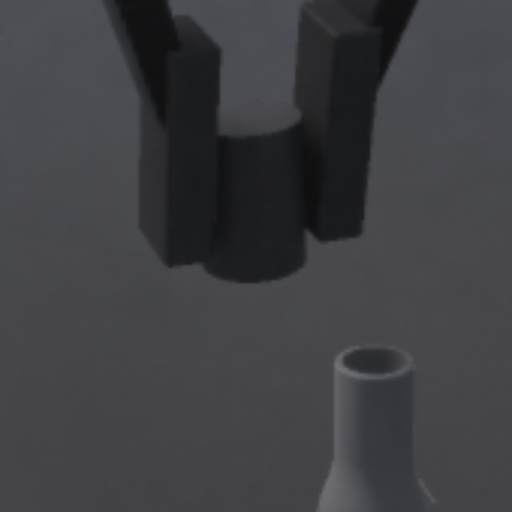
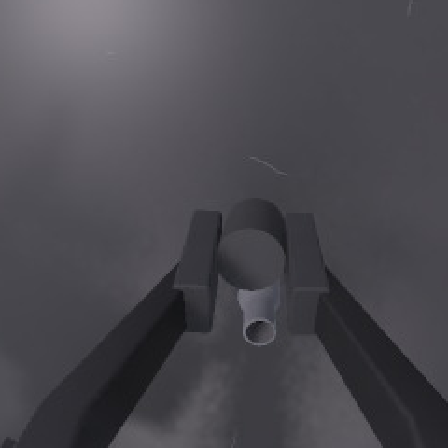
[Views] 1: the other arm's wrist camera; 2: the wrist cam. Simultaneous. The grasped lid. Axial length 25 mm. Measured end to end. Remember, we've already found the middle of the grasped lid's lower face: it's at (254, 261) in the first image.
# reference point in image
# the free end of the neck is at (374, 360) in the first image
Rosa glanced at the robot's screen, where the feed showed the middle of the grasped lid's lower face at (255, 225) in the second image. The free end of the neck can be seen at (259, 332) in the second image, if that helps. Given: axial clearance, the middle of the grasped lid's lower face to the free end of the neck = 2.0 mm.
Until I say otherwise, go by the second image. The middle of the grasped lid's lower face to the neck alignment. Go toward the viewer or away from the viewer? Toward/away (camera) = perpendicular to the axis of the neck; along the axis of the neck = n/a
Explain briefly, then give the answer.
The second image: leading end at (255, 225), neck at (259, 332)
The first image: leading end at (254, 261), neck at (374, 360)
Let g be the gap along the axis, d the offset away from the second image's camera, and s the offset to the right in the second image
s ≈ -1.3 mm
In the second image it looks -33.0 mm out along the axis: 0.54 g + 0.84 d + 0.01 s = -33.0
In the first image it looks 16.5 mm out along the axis: 0.91 g - 0.37 d + 0.2 s = 16.5
Solving: g = 1.9 mm, d = -40.5 mm
Answer: away
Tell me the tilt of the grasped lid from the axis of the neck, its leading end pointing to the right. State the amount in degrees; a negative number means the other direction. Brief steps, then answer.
Leading end at (255, 225)
20 mm back along its center line: (251, 252)
If it were straight, that would be at (255, 249)
The difference has a component of 3.7 px to the left
At about 3.75 px/mm, that's 3.7 / 3.75 = 1.0 mm
Its tail end leans asin(1.0 / 20) = 3° that way, so its leading end points to the right
Answer: 3
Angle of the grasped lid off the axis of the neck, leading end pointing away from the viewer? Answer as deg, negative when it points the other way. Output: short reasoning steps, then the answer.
Leading end at (255, 225)
20 mm back along its center line: (251, 252)
If it were straight, that would be at (255, 249)
The difference has a component of 2.7 px away from the viewer
At about 3.44 px/mm, that's 2.7 / 3.44 = 0.8 mm
Its tail end leans asin(0.8 / 20) = 2° that way, so its leading end points toward the viewer
Answer: -2
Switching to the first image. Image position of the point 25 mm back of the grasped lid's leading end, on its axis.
(246, 119)
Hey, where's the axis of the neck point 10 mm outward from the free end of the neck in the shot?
(375, 297)
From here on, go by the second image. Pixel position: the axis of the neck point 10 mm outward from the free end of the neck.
(259, 348)
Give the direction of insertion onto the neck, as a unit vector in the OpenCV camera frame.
[0.01, -0.20, 0.98]
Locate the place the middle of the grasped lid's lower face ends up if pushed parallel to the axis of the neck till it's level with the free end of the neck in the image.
(255, 223)
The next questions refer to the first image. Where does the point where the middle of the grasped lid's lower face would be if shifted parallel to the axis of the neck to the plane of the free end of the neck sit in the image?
(254, 272)
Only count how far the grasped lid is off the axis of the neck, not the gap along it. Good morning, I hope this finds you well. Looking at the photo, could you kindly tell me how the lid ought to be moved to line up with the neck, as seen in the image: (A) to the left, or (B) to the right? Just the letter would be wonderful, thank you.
B
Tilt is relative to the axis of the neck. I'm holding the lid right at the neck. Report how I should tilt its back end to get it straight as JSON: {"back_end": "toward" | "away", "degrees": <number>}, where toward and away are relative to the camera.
{"back_end": "away", "degrees": 3}
